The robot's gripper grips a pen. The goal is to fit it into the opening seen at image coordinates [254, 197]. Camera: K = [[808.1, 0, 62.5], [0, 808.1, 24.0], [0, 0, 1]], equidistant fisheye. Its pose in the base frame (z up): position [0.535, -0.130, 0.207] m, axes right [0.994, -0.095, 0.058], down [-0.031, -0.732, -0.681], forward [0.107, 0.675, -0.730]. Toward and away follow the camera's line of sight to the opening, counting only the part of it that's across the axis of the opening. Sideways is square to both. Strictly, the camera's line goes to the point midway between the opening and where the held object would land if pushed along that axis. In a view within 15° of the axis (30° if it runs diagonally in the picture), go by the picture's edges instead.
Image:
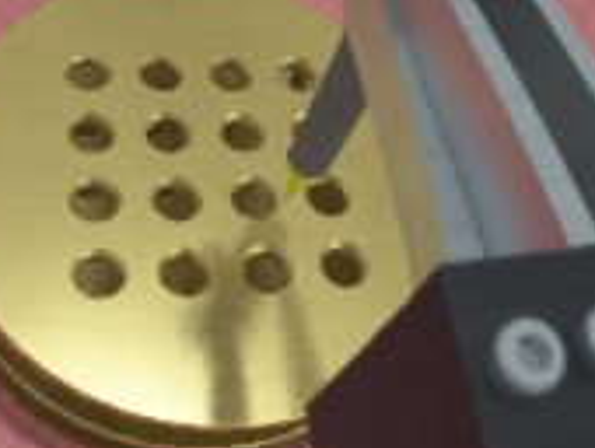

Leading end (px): [286, 199]
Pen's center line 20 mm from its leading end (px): [314, 148]
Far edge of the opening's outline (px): [262, 181]
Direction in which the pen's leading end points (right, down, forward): [-0.02, 0.62, 0.78]
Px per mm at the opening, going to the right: 4.8
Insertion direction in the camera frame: [-0.06, 0.68, 0.73]
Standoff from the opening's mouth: 8.6 mm
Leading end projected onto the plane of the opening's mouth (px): [274, 221]
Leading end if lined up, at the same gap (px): [265, 174]

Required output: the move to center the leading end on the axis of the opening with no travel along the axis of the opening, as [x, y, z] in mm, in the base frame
[-2.9, 6.1, 0.0]

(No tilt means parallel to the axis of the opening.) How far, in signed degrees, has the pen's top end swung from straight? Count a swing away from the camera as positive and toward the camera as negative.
-5°

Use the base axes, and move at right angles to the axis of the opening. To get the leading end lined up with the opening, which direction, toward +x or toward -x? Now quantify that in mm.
-x, 2.9 mm

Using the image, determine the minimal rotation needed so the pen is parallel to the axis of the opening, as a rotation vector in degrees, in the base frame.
[-4, 3, 0]

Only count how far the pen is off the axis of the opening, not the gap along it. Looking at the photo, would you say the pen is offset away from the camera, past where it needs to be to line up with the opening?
No

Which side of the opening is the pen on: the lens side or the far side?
the lens side

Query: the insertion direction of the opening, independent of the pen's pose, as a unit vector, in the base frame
[0.00, 0.00, -1.00]
